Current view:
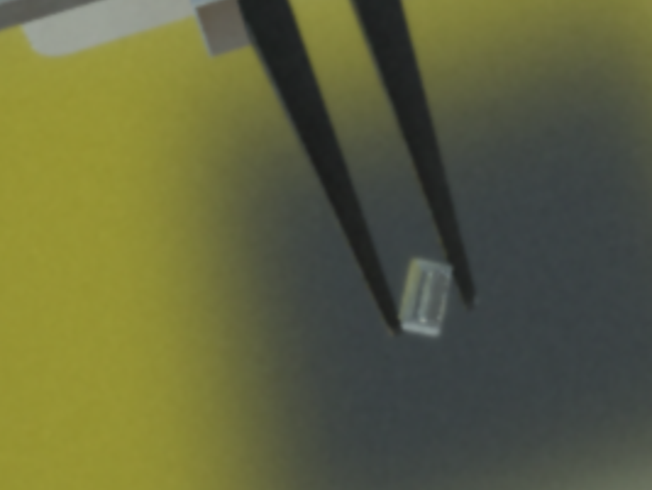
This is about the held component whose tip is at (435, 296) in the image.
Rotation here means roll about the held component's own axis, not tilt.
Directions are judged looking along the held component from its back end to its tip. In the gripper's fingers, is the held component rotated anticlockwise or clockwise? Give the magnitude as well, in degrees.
anticlockwise, 31 degrees
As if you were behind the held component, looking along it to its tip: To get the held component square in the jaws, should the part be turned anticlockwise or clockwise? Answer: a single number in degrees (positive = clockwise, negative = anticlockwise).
31
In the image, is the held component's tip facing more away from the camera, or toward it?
toward
